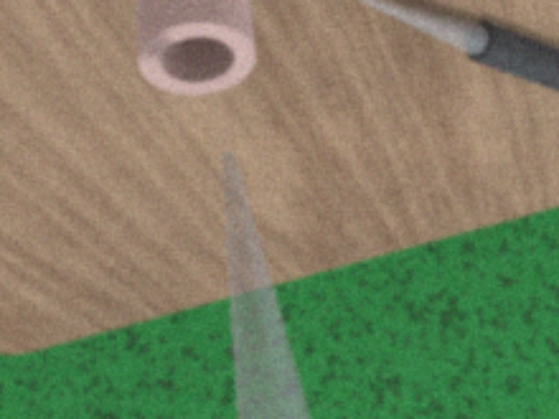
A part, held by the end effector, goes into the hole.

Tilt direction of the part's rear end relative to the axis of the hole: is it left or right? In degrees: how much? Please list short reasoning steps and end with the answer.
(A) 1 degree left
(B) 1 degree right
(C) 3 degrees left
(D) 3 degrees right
Tip at (227, 155)
30 mm back along its center line: (258, 330)
If it were straight, that would be at (246, 340)
The difference has a component of 12.6 px right
At about 7.58 px/mm, that's 12.6 / 7.58 = 1.7 mm
Its rear end leans asin(1.7 / 30) = 3° that way, so its tip points left
Answer: D

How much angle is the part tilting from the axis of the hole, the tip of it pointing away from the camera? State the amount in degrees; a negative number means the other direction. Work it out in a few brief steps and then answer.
If it were straight, the part would be seen about 57° from end-on
It's seen about 52° from end-on
Its rear end leans 57 - 52 = 5° closer to the camera, so its tip points farther from the camera
Answer: 5

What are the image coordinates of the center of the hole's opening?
(197, 60)

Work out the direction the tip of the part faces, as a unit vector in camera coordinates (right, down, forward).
[-0.25, -0.74, 0.62]

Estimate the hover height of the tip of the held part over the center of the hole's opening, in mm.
18.1 mm

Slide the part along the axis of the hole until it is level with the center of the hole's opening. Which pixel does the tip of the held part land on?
(218, 62)
